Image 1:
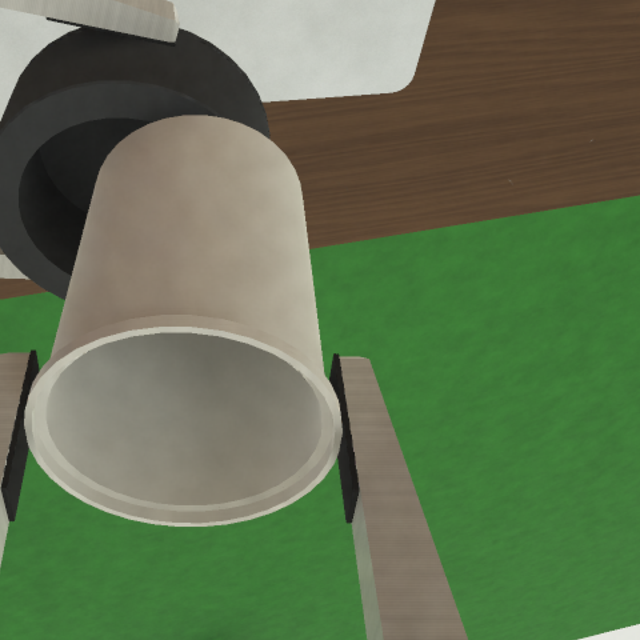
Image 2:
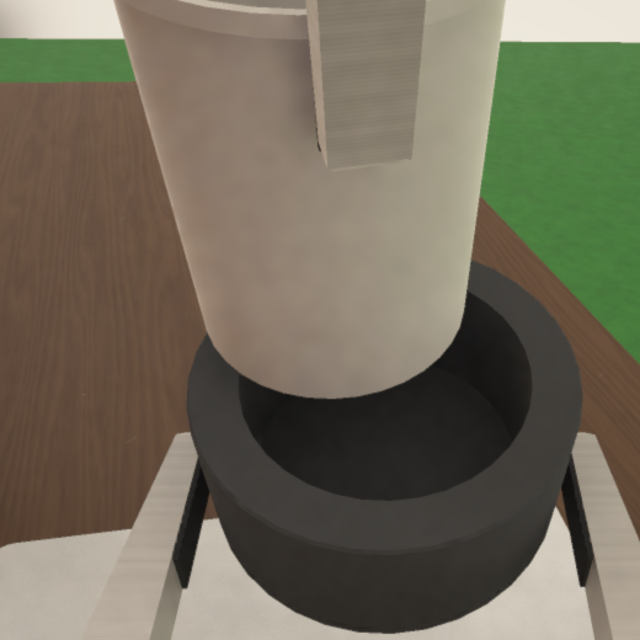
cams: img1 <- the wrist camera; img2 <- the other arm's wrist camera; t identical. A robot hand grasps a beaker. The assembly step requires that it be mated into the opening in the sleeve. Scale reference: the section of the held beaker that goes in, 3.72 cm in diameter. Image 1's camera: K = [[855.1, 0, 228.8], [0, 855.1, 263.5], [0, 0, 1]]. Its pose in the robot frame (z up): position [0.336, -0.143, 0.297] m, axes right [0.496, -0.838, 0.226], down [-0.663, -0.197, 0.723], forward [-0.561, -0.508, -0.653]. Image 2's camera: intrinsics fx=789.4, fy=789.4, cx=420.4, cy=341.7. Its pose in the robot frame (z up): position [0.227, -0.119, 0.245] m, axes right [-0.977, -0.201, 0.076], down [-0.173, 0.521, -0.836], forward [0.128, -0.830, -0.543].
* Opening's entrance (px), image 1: [127, 212]
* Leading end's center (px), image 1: [198, 205]
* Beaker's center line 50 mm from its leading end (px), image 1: [184, 428]
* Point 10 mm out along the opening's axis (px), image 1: [121, 246]
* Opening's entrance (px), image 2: [386, 372]
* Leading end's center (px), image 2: [335, 296]
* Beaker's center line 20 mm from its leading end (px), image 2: [327, 183]
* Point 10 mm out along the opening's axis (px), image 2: [386, 322]
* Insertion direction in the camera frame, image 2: [-0.03, 0.66, 0.75]
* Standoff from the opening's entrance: 3 mm
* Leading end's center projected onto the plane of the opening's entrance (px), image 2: [336, 310]
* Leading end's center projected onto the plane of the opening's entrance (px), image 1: [199, 195]
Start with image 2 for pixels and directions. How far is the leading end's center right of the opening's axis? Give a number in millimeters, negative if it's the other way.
-7
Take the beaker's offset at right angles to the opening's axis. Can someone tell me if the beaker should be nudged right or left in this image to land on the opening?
It should be nudged right.
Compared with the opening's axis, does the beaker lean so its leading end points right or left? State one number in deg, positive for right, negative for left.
-0.3
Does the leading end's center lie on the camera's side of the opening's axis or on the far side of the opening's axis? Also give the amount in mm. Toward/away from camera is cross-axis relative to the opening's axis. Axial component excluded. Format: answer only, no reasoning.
Far side, 12 mm
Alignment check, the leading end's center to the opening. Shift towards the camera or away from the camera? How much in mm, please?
Towards, 12 mm
